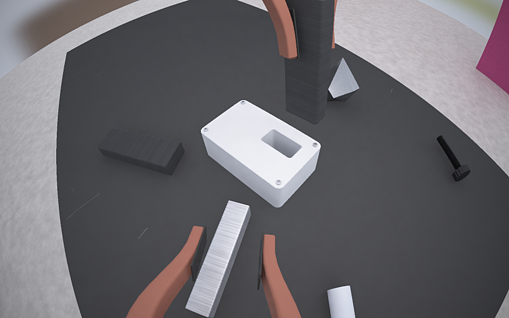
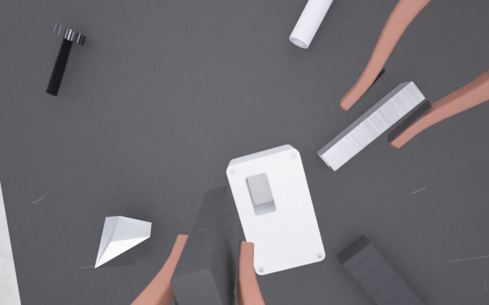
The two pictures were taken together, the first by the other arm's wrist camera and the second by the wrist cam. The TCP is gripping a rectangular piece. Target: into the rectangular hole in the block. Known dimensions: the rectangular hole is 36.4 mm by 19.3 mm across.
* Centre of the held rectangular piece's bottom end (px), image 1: [305, 112]
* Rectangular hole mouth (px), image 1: [281, 142]
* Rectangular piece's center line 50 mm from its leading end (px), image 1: [307, 66]
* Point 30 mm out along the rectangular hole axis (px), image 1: [282, 119]
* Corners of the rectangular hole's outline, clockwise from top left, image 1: [260, 138], [273, 127], [302, 145], [290, 158]
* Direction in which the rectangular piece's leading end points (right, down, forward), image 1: [0.10, 0.63, 0.77]
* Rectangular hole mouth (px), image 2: [260, 194]
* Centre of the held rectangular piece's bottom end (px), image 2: [222, 207]
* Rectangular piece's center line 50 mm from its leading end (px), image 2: [216, 237]
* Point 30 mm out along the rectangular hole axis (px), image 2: [262, 206]
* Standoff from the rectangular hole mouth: 17.3 mm
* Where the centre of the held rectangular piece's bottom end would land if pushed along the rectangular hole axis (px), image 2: [224, 201]
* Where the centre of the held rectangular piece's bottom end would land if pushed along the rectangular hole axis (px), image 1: [303, 125]
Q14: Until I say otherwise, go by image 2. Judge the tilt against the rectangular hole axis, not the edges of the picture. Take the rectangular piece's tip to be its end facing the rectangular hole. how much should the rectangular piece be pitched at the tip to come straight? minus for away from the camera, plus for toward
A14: -3.5°
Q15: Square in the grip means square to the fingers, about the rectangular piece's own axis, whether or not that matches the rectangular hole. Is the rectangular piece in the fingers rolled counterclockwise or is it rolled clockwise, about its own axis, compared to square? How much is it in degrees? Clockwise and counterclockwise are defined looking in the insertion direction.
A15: Counterclockwise, 21.8°
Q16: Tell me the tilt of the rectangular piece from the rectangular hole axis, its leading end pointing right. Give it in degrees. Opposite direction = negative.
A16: -1.2
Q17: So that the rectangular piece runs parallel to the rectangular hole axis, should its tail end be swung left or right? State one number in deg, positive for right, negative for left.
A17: -1.2
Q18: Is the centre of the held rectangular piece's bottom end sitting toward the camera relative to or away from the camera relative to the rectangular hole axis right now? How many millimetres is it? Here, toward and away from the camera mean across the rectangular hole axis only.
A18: Away, 8.6 mm
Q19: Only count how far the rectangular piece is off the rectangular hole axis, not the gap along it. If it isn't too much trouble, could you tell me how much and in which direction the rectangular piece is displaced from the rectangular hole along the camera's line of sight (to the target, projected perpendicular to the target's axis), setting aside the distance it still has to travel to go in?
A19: 8.6 mm away from the camera
